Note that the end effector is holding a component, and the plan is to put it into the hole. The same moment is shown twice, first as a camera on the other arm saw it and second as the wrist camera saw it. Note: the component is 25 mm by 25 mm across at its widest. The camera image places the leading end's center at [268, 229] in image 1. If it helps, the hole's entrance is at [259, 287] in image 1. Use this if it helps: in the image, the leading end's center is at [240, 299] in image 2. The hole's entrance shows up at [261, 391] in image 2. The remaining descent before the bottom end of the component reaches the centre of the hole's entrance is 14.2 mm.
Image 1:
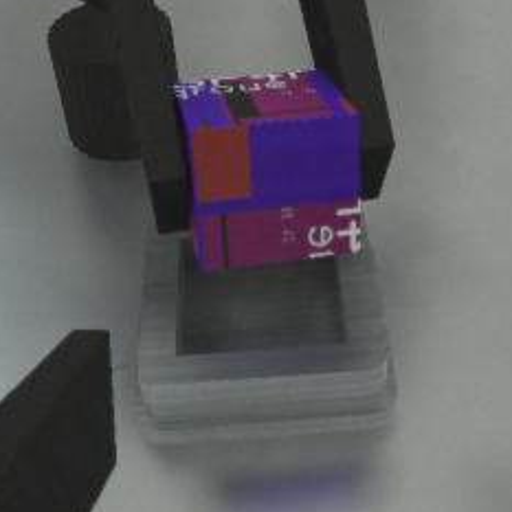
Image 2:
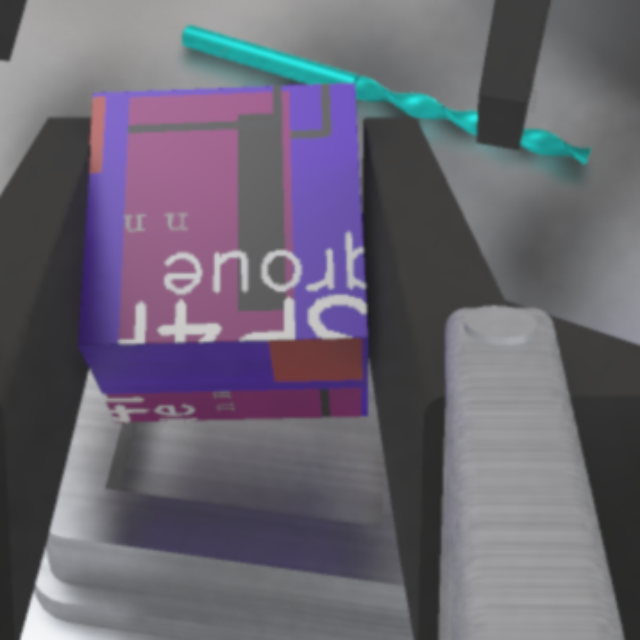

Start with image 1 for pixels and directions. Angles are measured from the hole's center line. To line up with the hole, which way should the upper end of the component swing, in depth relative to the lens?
Toward the lens
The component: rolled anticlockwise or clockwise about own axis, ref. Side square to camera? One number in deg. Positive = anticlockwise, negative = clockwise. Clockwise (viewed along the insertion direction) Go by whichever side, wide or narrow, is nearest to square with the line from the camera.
8
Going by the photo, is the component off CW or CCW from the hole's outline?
It's off 8° CCW.
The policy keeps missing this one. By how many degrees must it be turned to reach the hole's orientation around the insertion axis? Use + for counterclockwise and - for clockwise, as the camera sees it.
-8°
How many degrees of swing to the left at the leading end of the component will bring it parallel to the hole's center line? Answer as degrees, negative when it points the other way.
-1
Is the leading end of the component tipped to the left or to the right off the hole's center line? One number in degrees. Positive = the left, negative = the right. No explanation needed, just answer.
1
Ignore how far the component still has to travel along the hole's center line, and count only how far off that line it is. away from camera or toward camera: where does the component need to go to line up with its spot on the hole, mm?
away from camera, 0.8 mm
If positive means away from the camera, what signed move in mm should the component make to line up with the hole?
+0.8 mm
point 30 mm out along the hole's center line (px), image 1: [247, 151]
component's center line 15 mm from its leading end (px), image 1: [263, 142]
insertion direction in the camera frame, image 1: [0.01, 0.72, 0.69]
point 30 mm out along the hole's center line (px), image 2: [260, 202]
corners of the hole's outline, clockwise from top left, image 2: [159, 276], [401, 305], [380, 526], [104, 488]
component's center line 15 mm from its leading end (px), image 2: [229, 241]
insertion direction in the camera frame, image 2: [0.01, 0.77, 0.63]
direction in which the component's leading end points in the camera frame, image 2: [0.08, 0.54, 0.84]
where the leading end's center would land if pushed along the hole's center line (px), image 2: [242, 383]
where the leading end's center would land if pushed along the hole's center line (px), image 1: [272, 290]
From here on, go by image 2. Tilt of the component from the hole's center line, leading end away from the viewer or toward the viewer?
away
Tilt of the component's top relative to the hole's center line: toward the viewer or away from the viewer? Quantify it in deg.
toward, 18°
